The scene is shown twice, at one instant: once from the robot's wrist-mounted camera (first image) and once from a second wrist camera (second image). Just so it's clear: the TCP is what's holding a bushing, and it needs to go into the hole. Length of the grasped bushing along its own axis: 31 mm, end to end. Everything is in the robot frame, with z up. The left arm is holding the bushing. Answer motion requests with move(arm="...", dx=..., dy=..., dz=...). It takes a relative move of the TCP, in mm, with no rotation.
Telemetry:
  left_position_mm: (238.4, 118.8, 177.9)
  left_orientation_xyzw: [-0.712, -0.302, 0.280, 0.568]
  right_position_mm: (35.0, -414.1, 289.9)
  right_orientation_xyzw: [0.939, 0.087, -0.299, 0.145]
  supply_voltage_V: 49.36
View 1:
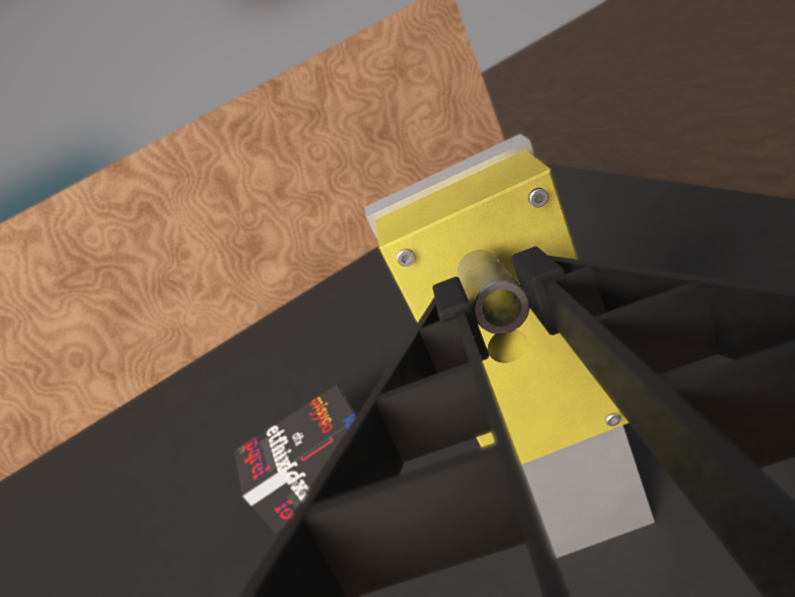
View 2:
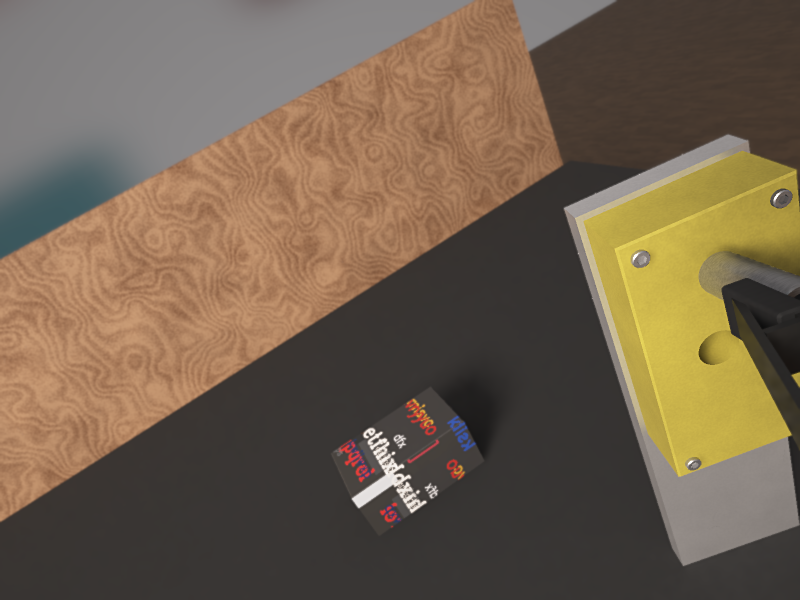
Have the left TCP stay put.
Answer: move(arm="left", dx=0.0, dy=0.0, dz=0.0)
